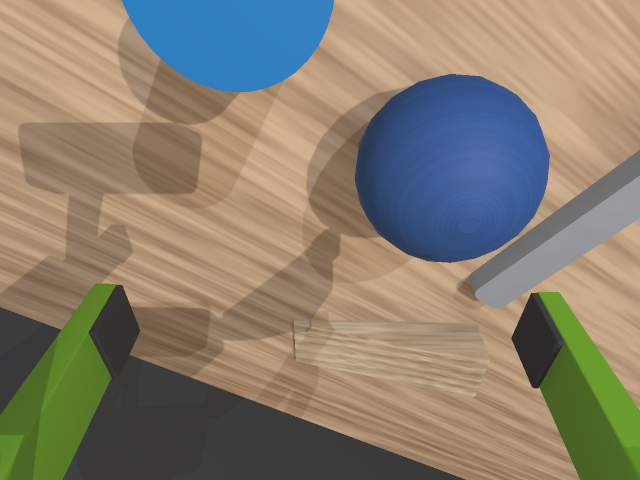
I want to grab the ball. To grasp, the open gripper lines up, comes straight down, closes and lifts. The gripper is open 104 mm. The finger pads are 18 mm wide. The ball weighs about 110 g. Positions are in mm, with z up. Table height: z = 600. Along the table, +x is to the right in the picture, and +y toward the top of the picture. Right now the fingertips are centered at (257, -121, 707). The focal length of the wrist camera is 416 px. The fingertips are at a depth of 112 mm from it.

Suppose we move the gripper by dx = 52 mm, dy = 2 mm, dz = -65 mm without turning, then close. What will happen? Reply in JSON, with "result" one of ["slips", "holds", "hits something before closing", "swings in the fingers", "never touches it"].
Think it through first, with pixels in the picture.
Open fingertips: (328, 183) and (598, 187)
Their height above the table: 42 mm
Way in: clear.
The fingers overlap it by 30 mm from their tips.
Width at the pads: 69 mm
Once gripped, the pads press on it about 10° from head-on.
Weight: about 110 g
Center of mass: (445, 171), 3 mm horizontally from the middle of where it's gripped
The pads can hold that.
Answer: {"result": "holds"}

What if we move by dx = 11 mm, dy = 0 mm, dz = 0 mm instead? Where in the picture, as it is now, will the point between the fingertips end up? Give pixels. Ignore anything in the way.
(365, 313)

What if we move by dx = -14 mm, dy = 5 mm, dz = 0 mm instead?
(273, 298)
